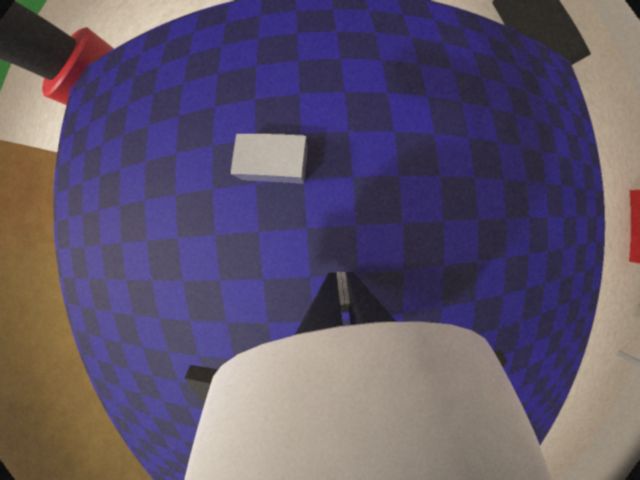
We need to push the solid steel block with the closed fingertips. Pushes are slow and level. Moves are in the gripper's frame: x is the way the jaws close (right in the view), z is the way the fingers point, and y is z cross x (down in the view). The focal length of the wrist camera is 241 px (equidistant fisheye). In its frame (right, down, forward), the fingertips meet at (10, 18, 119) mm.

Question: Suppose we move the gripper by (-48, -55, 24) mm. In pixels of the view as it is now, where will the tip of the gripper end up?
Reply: (244, 158)

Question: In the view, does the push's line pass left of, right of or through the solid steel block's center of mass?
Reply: Left of it

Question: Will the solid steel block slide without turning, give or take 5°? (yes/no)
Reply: no
